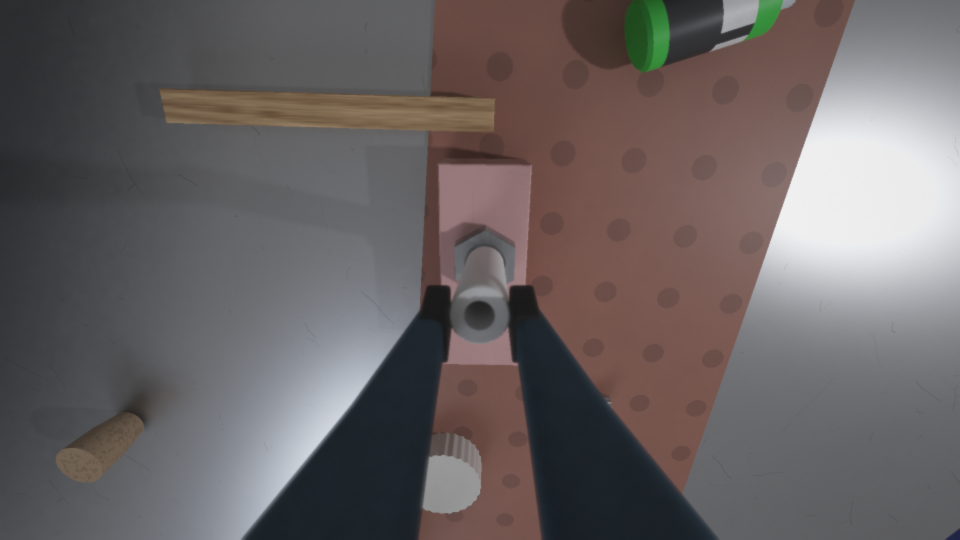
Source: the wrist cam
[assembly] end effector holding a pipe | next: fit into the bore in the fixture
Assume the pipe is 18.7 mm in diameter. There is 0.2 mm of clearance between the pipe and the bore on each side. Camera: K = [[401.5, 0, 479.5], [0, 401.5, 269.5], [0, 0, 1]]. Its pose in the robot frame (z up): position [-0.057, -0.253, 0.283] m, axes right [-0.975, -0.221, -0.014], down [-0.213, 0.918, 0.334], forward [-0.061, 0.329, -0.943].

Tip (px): [485, 265]
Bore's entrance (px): [484, 263]
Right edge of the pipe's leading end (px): [503, 265]
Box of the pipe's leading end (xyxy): [466, 246, 503, 283]
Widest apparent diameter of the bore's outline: 36 px
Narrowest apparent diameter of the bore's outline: 34 px
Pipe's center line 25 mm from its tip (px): [483, 275]
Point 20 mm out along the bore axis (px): [484, 276]
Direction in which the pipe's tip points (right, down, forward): [0.03, -0.20, 0.98]
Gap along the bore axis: 0.87 cm
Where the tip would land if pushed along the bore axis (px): [485, 259]
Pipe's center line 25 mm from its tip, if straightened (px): [484, 283]
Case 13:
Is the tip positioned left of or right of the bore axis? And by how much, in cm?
0.02 cm right
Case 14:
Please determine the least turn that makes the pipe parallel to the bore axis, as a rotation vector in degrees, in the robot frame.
[-8, -3, 0]
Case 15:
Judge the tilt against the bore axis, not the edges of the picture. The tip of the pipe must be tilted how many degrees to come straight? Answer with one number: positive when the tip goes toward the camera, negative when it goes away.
+8°
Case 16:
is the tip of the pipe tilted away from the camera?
yes
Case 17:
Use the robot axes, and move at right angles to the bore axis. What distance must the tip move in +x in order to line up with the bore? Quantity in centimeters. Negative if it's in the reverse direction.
-0.03
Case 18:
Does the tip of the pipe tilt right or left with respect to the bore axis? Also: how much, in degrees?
1° right
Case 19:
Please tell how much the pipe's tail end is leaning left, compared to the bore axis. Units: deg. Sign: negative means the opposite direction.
1
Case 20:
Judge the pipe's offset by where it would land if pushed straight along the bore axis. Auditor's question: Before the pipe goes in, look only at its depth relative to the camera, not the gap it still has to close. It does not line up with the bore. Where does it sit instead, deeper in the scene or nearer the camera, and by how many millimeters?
Nearer the camera, 2.1 mm
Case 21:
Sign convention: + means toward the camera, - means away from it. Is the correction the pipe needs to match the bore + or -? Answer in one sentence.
The correction is -.
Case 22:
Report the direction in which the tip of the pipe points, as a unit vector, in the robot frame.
[-0.05, 0.13, -0.99]
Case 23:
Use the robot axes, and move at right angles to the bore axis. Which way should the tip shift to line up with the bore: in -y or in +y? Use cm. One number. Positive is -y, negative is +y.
-0.21
